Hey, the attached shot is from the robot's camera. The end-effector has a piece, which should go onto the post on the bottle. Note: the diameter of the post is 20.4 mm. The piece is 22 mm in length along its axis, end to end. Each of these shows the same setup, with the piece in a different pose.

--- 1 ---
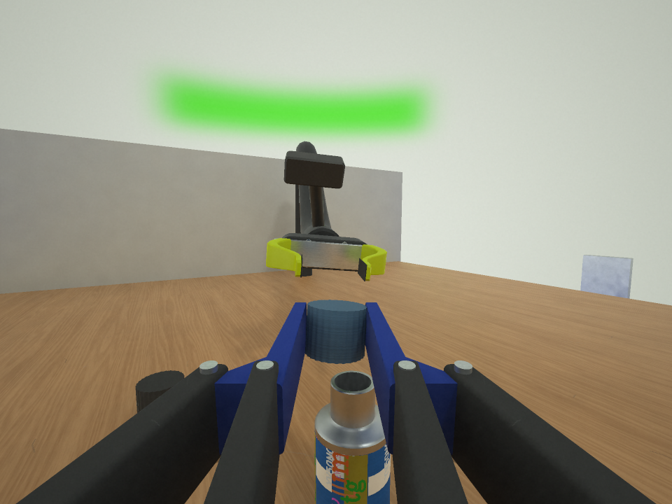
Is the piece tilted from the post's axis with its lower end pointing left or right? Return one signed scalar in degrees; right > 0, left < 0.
-3
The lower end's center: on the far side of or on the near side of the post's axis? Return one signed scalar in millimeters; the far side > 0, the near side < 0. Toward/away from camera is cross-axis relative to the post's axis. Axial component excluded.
4
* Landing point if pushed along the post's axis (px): (334, 376)

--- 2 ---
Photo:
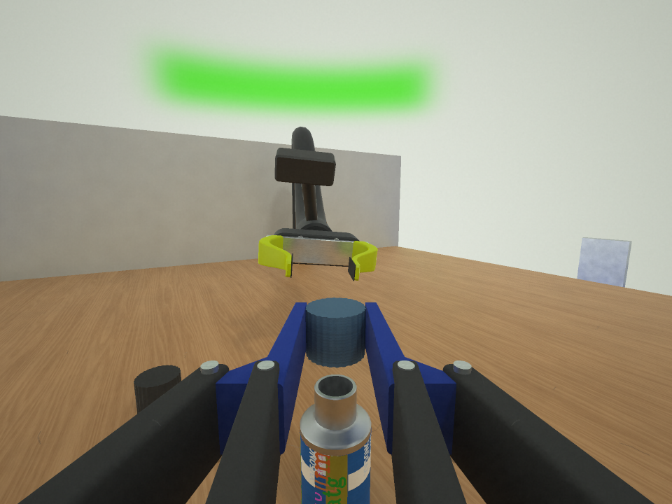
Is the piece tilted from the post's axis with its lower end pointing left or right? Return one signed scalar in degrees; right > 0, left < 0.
0
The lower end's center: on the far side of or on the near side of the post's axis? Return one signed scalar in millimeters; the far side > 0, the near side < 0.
0
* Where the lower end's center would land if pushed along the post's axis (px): (335, 385)

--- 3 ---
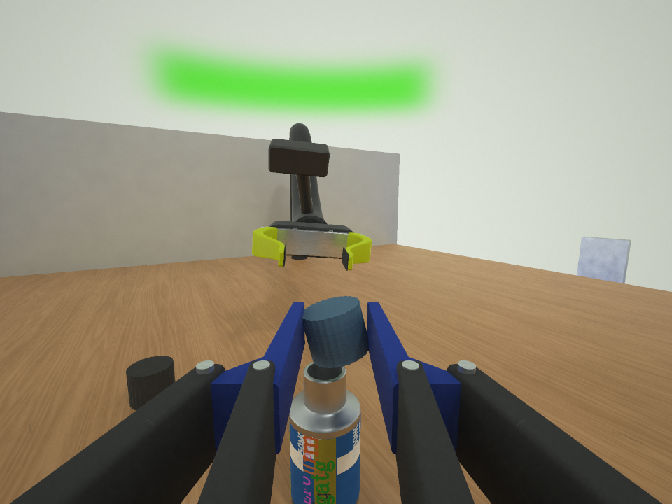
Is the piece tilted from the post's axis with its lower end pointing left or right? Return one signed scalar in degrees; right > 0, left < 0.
14
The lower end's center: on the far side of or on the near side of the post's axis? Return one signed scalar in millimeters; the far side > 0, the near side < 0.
-1
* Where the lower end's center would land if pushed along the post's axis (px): (341, 370)

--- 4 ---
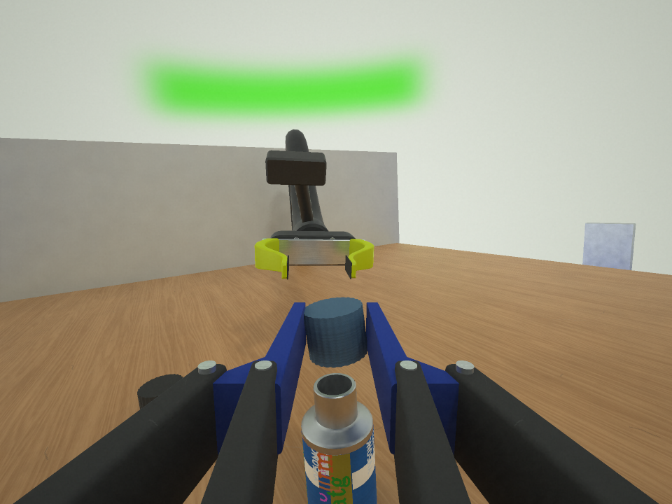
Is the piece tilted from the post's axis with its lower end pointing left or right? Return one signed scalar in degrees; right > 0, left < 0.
4
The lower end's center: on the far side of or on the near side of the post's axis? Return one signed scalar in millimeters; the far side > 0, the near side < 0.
1
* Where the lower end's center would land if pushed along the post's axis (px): (340, 383)

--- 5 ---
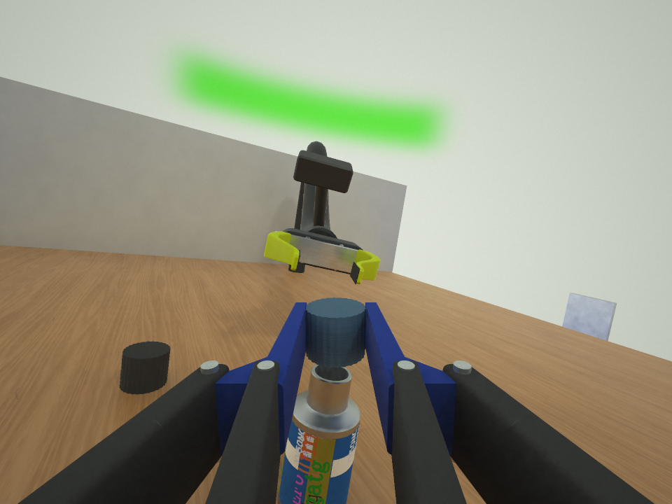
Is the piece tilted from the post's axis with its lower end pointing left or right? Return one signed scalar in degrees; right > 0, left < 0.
8
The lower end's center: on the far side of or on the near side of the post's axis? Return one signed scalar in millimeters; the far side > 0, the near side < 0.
-5
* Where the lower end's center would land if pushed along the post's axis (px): (331, 377)
